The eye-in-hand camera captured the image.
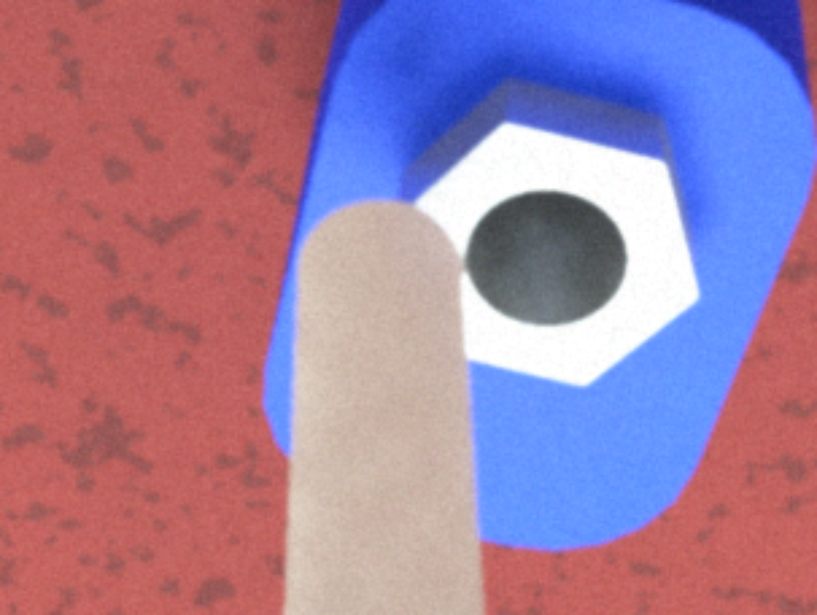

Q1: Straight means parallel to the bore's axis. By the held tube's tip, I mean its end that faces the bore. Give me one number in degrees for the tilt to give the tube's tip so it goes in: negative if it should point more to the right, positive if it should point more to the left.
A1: -5°
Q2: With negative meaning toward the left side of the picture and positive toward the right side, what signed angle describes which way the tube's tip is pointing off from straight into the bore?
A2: -5°
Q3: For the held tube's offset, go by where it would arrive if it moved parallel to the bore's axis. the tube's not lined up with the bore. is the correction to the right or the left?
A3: to the right
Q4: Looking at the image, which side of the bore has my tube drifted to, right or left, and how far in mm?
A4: Left, 10.2 mm
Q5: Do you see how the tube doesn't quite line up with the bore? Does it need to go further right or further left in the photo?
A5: It needs to go further right.
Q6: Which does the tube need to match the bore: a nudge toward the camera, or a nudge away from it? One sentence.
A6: It needs a nudge away from the camera.
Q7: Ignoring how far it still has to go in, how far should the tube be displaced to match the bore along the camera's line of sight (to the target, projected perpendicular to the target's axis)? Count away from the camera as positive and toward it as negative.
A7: +3.5 mm
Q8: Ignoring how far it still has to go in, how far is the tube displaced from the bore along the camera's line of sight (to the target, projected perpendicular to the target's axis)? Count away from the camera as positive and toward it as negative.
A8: -3.5 mm
